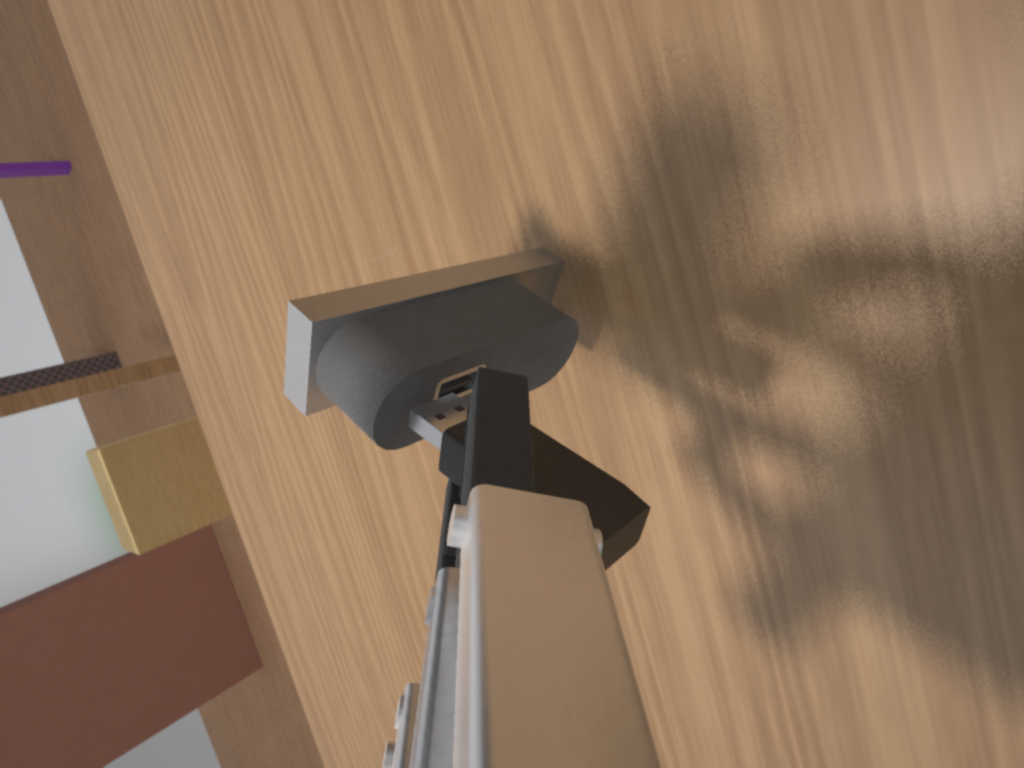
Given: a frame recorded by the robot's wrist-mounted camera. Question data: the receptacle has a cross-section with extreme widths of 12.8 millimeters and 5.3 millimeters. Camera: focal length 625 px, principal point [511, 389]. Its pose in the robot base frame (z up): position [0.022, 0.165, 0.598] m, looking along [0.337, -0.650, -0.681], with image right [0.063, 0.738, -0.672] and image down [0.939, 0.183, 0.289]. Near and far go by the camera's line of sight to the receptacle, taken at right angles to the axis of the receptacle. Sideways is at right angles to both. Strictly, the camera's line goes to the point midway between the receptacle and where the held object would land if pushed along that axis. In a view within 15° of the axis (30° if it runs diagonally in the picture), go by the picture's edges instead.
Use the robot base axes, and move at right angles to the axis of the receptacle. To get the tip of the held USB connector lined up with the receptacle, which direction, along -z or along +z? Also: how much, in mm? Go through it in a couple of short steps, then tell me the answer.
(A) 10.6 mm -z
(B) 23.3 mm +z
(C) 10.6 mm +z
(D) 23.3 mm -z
Move down in the image ≈ -8.1 mm, along [0.65, -0.29, 0.71]
Move farther from the camera ≈ 6.8 mm, along [0.65, -0.29, -0.71]
z: -8.1 × 0.71 + 6.8 × -0.71 = -10.6 mm
Final answer: A
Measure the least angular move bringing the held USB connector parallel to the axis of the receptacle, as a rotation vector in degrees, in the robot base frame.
[0, 0, -7]
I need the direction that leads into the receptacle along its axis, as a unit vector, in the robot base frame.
[-0.41, -0.91, 0.00]
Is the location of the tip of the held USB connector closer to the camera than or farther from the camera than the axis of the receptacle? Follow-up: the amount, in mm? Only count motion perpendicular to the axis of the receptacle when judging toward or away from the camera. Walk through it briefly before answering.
Tip at [430, 409], receptacle at [460, 385]
Gap along the axis ≈ 2.4 mm
Pushed straight in, it lands at [423, 402]
Its miss has a component of 16.3 px closer to the camera
Scale that way ≈ 2.41 px/mm
Offset = 16.3 / 2.41 = 6.8 mm
Final answer: closer, 6.8 mm
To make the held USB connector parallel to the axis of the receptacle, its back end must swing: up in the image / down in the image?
down
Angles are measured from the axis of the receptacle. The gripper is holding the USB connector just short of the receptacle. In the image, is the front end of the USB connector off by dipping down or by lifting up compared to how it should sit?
down
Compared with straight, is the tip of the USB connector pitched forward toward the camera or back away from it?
The tip is pitched back away from the camera.
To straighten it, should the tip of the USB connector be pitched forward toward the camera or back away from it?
The tip should be pitched forward toward the camera.
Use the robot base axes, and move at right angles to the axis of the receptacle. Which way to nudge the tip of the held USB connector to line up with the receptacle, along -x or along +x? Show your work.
Move down in the image ≈ -8.1 mm, along [0.65, -0.29, 0.71]
Move farther from the camera ≈ 6.8 mm, along [0.65, -0.29, -0.71]
x: -8.1 × 0.65 + 6.8 × 0.65 = -0.8 mm
Final answer: -x
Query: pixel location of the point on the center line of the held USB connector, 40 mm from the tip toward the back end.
[578, 512]
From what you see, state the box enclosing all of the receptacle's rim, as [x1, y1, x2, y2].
[436, 368, 482, 402]
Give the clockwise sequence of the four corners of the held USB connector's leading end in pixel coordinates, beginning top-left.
[409, 408], [452, 391], [450, 409], [407, 427]
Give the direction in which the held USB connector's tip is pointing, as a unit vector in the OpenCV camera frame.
[-0.72, -0.45, 0.53]
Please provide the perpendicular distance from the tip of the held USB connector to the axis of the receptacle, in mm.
10.6 mm
